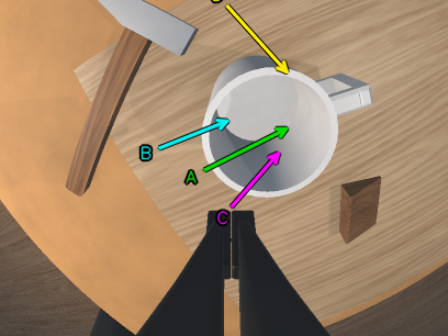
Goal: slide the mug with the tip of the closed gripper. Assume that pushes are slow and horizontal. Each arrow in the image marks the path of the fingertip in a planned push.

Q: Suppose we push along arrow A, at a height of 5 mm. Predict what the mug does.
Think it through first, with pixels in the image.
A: The push goes from [205, 169] to [286, 128].
In the image, it goes mostly right.
The center of mass is at [271, 110]. Projected to the push's height, it's at [266, 100].
The push's line passes below the center of mass.
Pushing right, below the center of mass, turns it counterclockwise.
Answer: It slides, and turns counterclockwise by about 45° (seen from above).
